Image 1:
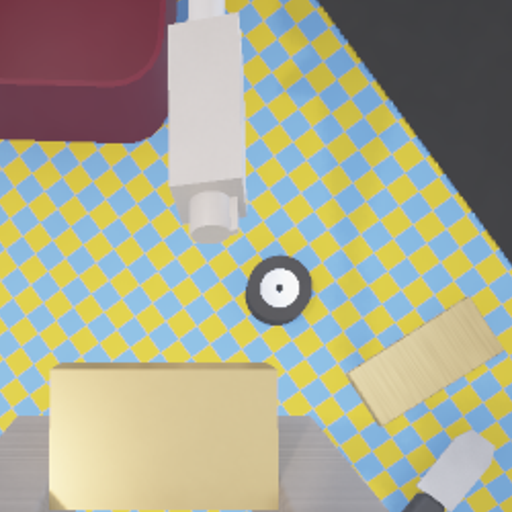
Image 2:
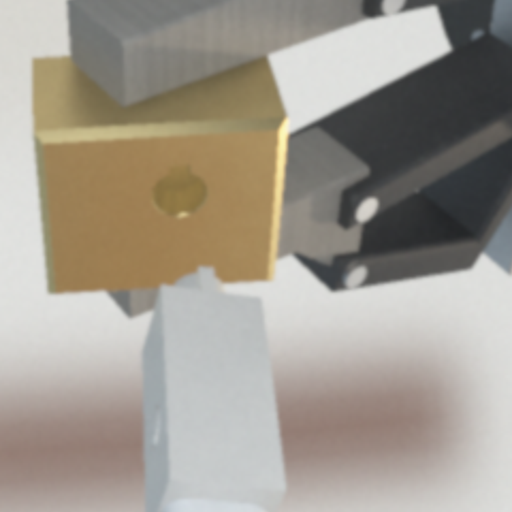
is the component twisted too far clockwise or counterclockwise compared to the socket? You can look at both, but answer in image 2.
clockwise
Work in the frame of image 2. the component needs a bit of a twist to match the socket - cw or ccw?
ccw
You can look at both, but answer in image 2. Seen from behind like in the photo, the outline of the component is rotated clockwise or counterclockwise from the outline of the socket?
clockwise
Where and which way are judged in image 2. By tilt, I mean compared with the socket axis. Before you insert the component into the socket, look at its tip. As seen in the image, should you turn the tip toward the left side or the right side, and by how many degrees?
The left side, 3 degrees
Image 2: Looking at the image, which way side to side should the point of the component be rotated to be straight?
Left
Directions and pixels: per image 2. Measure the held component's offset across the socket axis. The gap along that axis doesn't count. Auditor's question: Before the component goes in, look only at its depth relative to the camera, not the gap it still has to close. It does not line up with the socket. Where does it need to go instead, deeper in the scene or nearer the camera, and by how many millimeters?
Deeper in the scene, 3.6 mm
